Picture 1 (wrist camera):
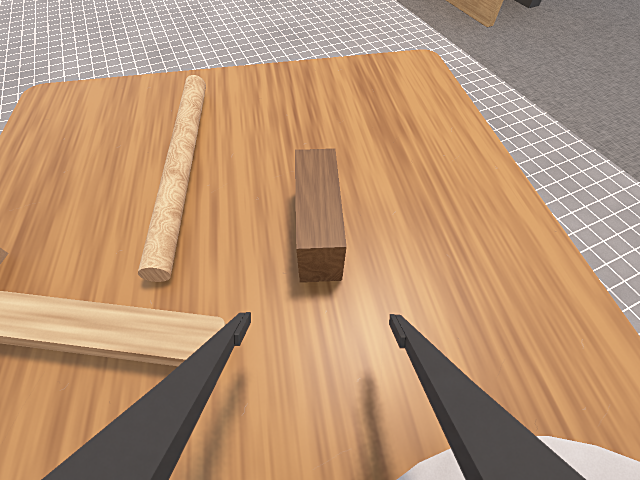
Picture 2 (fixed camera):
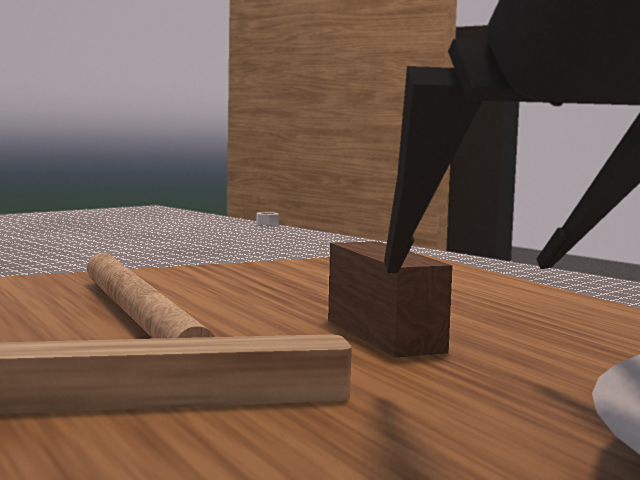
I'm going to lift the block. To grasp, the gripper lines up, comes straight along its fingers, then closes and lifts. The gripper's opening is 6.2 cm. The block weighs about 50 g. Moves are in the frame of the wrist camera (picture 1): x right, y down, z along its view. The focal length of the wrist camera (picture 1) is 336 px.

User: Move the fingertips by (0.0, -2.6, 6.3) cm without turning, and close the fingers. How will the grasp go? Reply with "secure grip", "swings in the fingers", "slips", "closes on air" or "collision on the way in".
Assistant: secure grip

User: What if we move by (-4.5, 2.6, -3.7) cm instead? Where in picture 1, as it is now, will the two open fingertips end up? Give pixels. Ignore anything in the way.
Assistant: (96, 418) and (277, 421)

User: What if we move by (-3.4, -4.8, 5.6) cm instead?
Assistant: (214, 217) and (315, 219)
